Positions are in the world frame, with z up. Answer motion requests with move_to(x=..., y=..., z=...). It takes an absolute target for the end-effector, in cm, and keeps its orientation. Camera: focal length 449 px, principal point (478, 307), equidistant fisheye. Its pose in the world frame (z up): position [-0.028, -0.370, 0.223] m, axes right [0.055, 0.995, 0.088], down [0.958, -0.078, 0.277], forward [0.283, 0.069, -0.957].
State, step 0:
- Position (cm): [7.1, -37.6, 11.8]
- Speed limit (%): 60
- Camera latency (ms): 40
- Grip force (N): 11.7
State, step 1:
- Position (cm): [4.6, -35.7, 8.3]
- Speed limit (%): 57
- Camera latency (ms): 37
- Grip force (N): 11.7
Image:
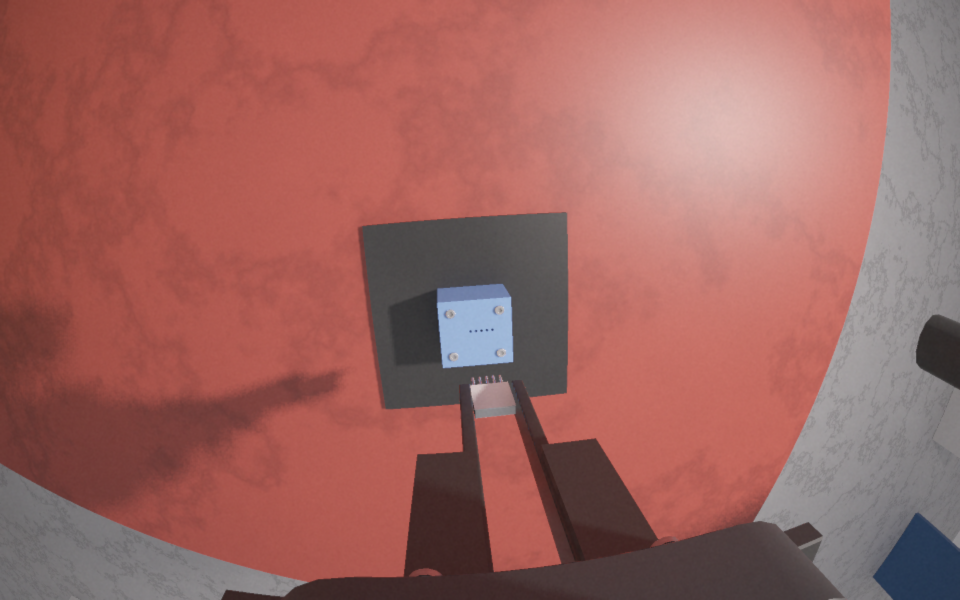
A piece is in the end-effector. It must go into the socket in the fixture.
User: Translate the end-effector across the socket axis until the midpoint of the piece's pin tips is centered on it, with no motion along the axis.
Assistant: move_to(x=4.3, y=-35.5, z=8.3)
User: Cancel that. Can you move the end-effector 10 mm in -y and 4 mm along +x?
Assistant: move_to(x=5.0, y=-36.7, z=8.3)
